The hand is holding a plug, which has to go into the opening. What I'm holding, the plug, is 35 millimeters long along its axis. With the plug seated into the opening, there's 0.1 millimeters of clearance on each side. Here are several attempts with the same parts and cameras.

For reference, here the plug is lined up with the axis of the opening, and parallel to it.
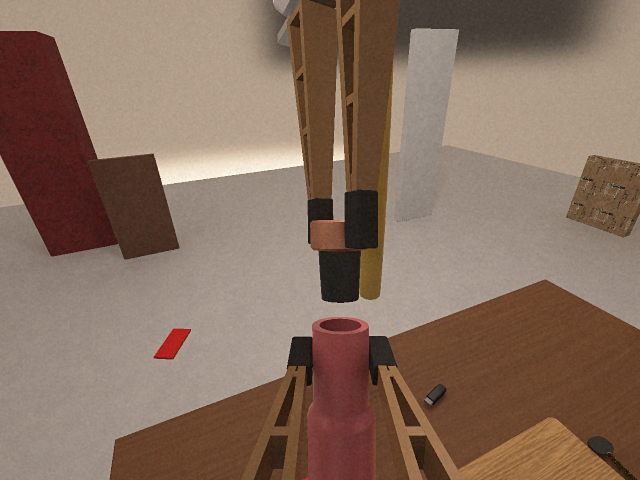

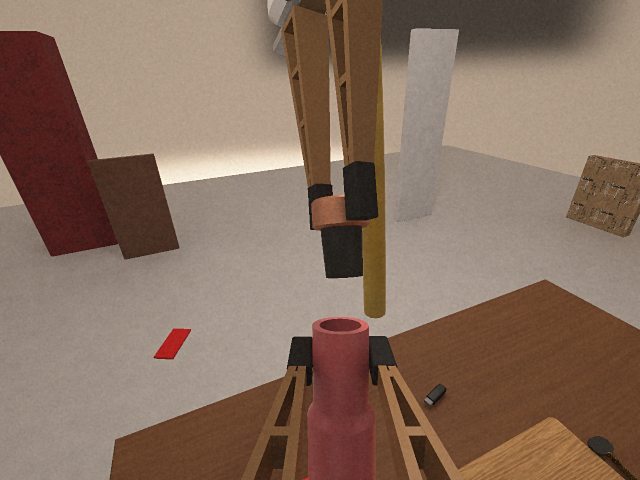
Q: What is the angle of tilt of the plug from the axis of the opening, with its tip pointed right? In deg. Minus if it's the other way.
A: 3
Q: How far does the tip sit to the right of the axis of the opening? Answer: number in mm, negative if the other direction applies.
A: 2.0
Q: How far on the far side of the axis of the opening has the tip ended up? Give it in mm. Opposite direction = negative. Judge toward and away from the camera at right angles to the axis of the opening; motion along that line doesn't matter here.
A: 1.2
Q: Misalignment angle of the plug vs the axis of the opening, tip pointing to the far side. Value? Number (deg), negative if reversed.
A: -5
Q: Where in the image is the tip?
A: (344, 276)
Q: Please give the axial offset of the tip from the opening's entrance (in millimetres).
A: 21.4

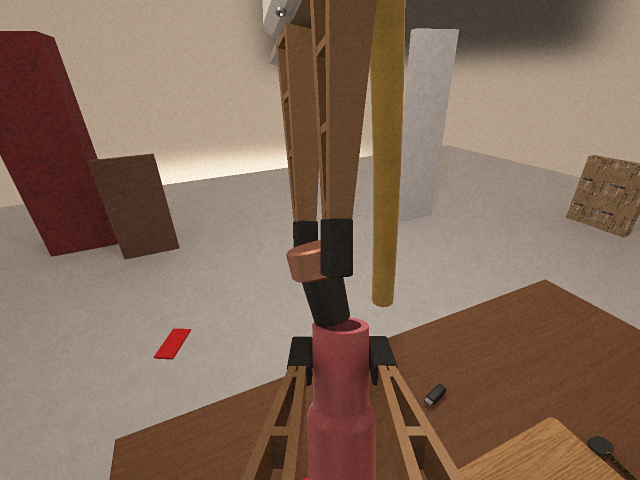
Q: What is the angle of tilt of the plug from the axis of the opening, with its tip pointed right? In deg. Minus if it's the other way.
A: 13
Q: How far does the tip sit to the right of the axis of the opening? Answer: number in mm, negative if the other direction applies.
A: -3.5
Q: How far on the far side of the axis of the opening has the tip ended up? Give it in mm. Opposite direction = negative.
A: 1.7
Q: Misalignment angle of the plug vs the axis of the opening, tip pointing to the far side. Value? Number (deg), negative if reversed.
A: 7
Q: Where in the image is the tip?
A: (332, 318)
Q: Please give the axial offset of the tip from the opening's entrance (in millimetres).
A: 2.2
